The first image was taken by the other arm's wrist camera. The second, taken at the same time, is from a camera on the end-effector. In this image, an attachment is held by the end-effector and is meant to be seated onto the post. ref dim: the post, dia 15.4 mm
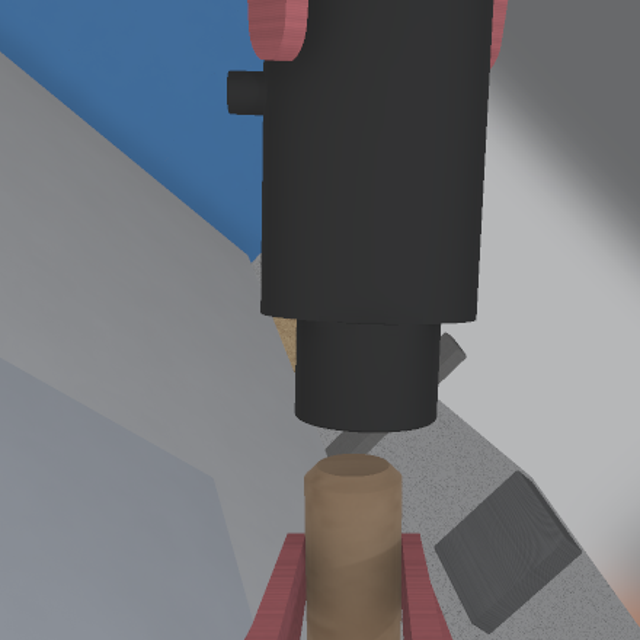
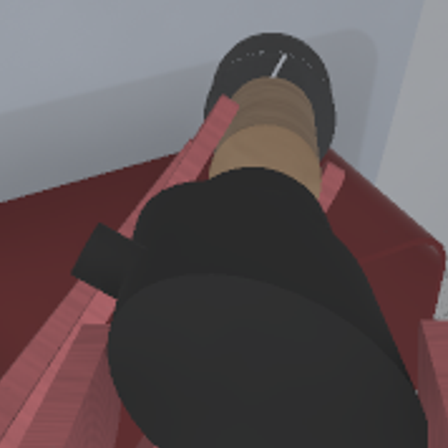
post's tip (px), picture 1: (353, 464)
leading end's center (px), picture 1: (365, 416)
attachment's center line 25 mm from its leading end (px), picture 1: (371, 245)
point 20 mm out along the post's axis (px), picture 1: (352, 339)
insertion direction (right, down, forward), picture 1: [0.00, 0.98, 0.21]
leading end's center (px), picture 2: (251, 246)
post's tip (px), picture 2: (264, 183)
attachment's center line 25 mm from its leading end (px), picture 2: (257, 295)
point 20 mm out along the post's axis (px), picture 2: (262, 215)
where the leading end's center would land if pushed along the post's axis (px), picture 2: (253, 229)
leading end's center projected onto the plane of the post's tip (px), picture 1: (365, 477)
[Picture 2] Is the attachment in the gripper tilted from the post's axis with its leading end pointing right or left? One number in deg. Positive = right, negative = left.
-3
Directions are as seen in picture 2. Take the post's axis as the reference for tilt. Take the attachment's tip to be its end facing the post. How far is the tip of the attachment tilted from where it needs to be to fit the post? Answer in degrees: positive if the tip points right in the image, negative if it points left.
-3°
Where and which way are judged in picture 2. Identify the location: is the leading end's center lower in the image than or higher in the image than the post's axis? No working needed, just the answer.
lower
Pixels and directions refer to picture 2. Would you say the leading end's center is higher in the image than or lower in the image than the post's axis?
lower
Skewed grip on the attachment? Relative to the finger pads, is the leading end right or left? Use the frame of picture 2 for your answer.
left
